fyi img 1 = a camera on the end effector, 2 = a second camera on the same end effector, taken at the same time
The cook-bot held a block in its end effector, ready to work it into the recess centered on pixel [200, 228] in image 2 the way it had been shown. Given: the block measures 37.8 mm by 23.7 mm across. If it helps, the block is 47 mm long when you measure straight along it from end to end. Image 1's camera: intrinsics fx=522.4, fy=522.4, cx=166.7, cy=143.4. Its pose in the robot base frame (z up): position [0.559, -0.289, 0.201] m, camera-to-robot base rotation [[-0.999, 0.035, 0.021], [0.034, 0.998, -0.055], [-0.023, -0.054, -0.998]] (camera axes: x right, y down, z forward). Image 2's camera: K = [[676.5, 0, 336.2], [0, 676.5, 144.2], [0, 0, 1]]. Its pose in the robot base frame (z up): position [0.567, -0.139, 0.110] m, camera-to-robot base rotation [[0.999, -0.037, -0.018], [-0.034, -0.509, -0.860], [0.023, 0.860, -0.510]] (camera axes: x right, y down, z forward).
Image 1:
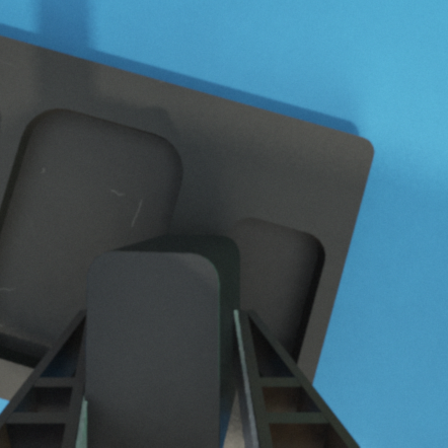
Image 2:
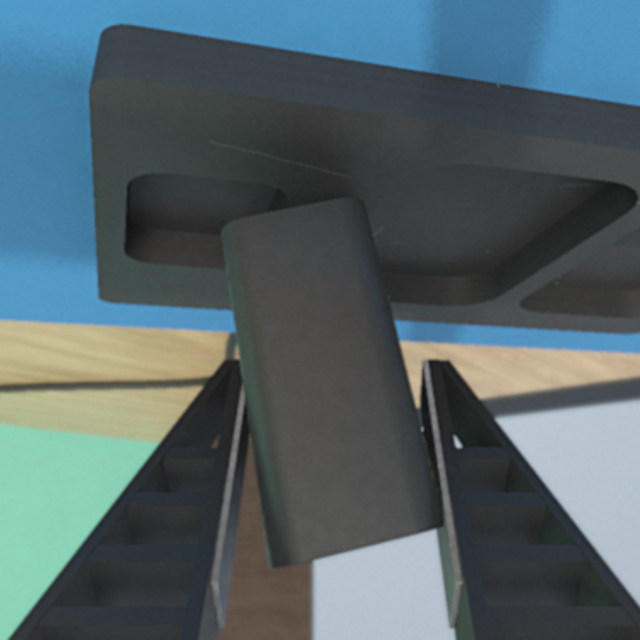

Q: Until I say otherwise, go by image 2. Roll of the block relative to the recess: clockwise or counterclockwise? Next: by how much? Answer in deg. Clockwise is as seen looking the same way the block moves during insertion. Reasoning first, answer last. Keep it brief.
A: Across its leading end, its midline runs from [232, 260] to [361, 233]
Matched to the recess, that would run from [232, 253] to [358, 240]
So it's rolled about 16° counterclockwise
Answer: Counterclockwise, 16°

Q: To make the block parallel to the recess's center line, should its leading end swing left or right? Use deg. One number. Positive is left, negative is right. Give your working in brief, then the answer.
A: Leading end at [297, 246]
30 mm back along its center line: [332, 421]
If it were straight, that would be at [296, 424]
The difference has a component of 36.2 px right
At about 6.24 px/mm, that's 36.2 / 6.24 = 5.8 mm
Its back end leans asin(5.8 / 30) = 11° that way, so its leading end points left
Answer: -11

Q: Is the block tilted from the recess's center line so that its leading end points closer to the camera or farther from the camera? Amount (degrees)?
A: Closer, 2°

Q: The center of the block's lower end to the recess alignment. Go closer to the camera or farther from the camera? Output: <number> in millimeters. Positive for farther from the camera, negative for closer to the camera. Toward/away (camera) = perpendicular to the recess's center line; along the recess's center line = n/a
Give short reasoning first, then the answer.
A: Image 2: leading end at [297, 246], recess at [200, 228]
Image 1: leading end at [194, 308], recess at [262, 299]
Let g be the gap along the axis, d the offset away from image 2's camera, and s the offset to the right in image 2
s ≈ 17.9 mm
In image 2 it looks 2.2 mm out along the axis: 0.92 g + 0.4 d - 0.03 s = 2.2
In image 1 it looks -7.2 mm out along the axis: 0.27 g - 0.73 d - 0.62 s = -7.2
Solving: g = 4.6 mm, d = -3.7 mm
Answer: 3.7

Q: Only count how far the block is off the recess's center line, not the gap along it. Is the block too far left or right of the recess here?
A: right

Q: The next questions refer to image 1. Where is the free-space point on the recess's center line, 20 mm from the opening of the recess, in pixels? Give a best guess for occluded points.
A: [275, 320]

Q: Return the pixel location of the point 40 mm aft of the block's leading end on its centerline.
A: [159, 352]

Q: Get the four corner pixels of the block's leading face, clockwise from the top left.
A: [150, 234], [239, 235], [241, 388], [149, 381]

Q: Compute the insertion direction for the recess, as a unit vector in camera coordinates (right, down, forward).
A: [0.02, 0.05, 1.00]

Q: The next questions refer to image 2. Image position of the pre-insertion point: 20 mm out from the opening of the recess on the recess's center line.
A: [191, 336]

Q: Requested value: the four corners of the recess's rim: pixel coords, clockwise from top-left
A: [127, 168], [295, 187], [253, 271], [123, 261]

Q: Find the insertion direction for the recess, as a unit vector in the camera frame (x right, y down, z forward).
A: [-0.02, -0.86, 0.51]

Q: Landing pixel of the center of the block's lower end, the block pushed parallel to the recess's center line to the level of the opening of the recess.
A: [297, 223]

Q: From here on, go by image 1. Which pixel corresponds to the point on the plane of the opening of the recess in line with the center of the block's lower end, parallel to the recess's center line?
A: [193, 304]

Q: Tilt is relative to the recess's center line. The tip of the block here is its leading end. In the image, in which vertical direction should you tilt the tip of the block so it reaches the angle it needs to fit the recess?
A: Up
